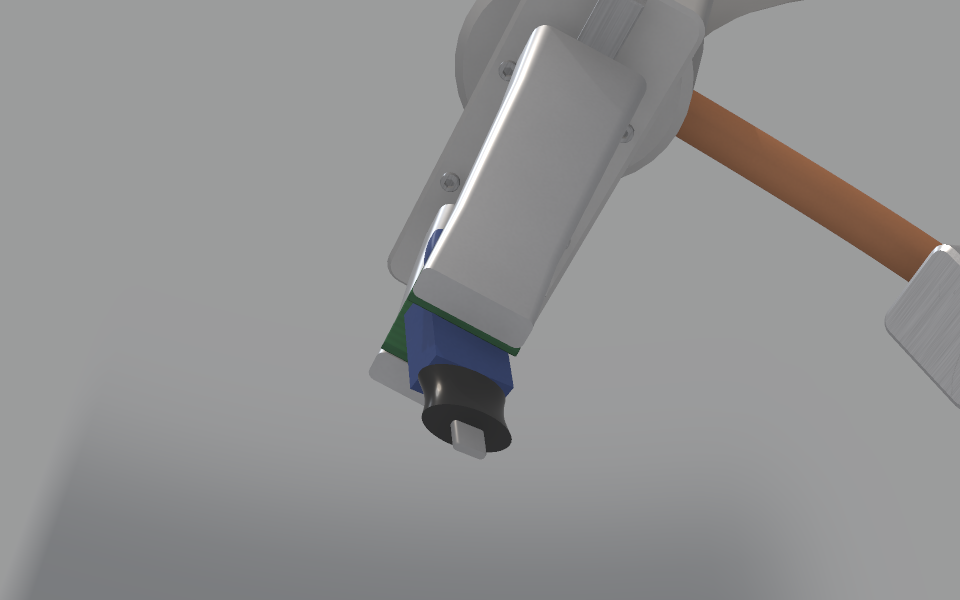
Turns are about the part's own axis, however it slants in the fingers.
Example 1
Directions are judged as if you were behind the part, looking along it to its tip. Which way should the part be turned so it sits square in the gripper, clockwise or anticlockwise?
Clockwise
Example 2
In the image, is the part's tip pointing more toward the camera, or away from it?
Toward
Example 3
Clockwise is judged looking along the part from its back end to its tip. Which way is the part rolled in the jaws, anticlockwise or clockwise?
Anticlockwise
